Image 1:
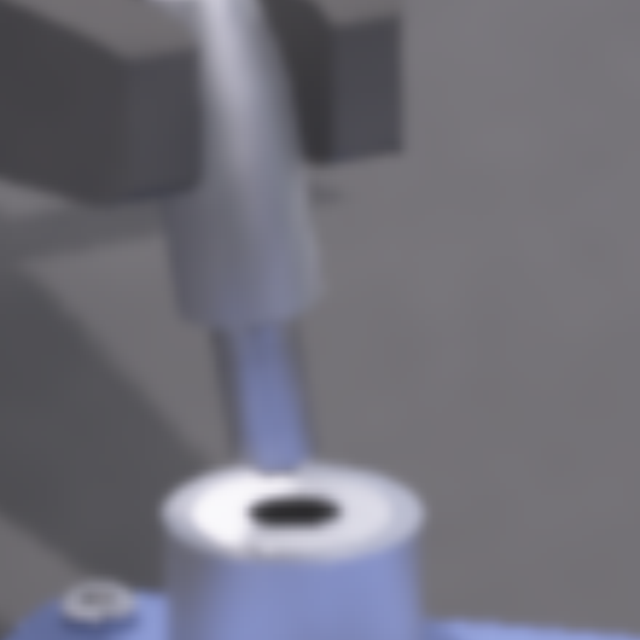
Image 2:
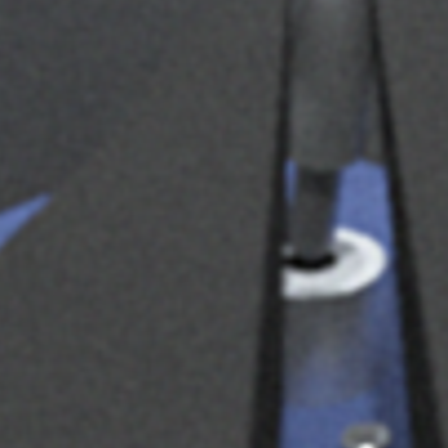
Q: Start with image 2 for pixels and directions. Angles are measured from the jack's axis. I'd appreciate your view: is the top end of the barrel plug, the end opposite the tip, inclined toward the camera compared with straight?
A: Yes

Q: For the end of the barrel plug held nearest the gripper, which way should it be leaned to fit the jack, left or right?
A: left

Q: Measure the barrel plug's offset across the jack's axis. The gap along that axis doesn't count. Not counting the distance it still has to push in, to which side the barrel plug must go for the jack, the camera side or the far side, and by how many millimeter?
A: To the far side, 2.0 mm.

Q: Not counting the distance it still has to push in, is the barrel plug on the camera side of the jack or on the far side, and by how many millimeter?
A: On the camera side, 2.0 mm.
